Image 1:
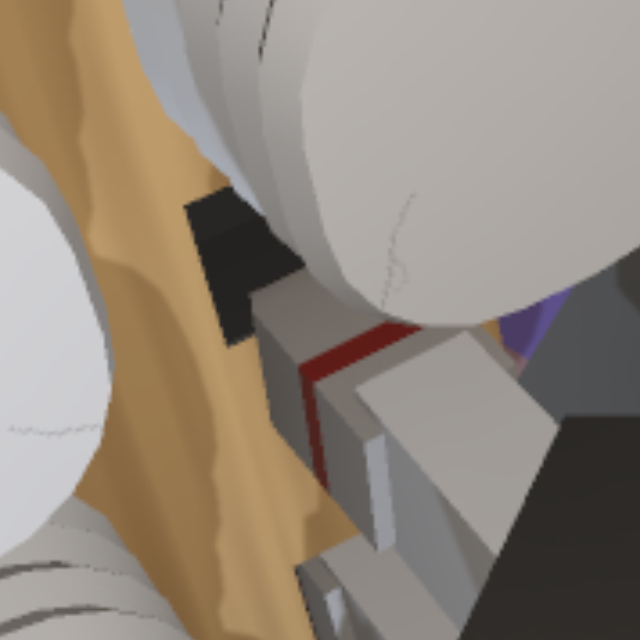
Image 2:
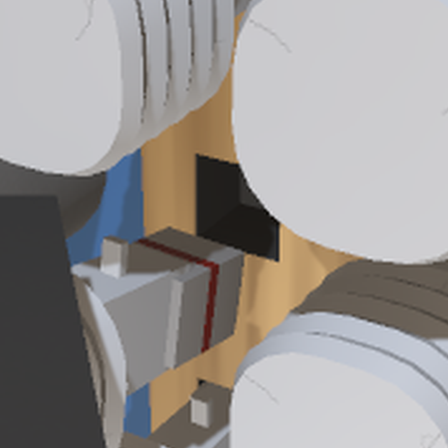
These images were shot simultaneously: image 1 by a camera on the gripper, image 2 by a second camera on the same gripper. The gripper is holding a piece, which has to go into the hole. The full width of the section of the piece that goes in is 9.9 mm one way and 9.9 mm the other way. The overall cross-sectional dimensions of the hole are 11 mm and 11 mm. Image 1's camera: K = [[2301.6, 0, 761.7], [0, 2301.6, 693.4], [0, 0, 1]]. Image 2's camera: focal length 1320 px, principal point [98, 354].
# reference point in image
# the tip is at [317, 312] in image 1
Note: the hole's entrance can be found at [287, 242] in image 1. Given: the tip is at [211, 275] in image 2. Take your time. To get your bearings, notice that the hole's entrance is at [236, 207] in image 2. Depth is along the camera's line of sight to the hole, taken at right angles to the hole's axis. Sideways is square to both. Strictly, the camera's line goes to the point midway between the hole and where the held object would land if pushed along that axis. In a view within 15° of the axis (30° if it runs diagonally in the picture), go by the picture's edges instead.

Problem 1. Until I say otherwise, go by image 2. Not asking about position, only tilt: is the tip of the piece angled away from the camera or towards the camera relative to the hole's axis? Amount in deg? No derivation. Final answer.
away, 5 deg
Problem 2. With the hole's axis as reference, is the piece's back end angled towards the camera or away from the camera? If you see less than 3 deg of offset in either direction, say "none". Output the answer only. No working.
towards
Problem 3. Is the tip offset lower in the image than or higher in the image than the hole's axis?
lower
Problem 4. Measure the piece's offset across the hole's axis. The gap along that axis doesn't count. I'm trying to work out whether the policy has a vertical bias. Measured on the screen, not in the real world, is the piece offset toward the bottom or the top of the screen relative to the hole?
Bottom
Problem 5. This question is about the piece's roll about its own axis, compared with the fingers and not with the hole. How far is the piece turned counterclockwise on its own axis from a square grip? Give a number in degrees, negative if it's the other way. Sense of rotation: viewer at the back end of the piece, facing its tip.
6
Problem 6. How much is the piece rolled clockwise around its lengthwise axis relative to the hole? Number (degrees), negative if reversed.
1
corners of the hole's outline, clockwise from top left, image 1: [187, 206], [348, 136], [380, 275], [228, 345]
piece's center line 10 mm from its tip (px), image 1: [411, 420]
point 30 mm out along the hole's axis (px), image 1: [534, 515]
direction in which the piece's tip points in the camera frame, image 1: [-0.61, -0.68, 0.40]
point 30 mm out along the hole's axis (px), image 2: [89, 327]
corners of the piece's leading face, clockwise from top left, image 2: [185, 232], [245, 253], [236, 318], [178, 297]
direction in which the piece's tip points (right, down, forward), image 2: [0.61, -0.32, 0.72]
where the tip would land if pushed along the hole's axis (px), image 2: [257, 236]
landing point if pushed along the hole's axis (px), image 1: [237, 222]
